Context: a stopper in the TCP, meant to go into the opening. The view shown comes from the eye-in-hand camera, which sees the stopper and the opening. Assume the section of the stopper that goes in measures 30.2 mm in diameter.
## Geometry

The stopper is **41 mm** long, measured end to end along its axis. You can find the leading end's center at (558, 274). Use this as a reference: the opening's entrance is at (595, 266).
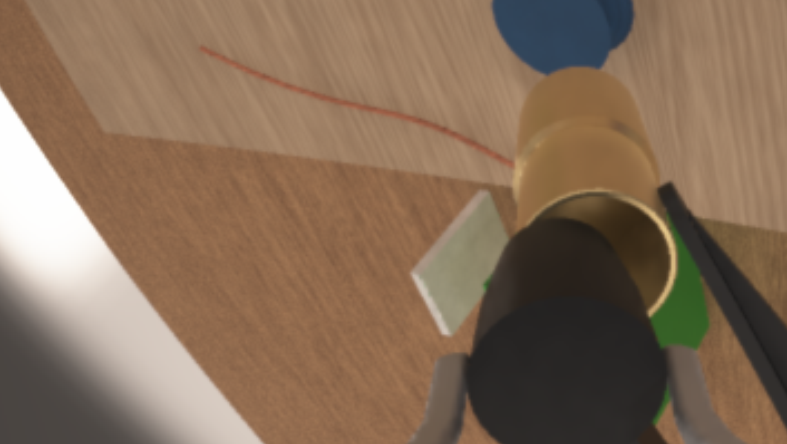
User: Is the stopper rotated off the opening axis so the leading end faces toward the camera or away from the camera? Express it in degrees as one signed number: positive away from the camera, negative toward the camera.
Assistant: 1
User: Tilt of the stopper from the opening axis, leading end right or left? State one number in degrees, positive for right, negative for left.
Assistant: -1
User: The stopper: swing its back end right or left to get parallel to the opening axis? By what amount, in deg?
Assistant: Left, 1 degree
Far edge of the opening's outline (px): (599, 331)
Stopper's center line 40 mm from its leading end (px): (567, 383)
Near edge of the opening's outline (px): (591, 196)
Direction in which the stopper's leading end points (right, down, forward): [-0.04, -0.45, 0.89]
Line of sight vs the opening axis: 27 degrees
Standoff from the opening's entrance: 2.0 mm
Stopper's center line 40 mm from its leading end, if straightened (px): (561, 388)
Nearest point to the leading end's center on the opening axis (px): (596, 271)
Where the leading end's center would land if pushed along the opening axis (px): (558, 269)
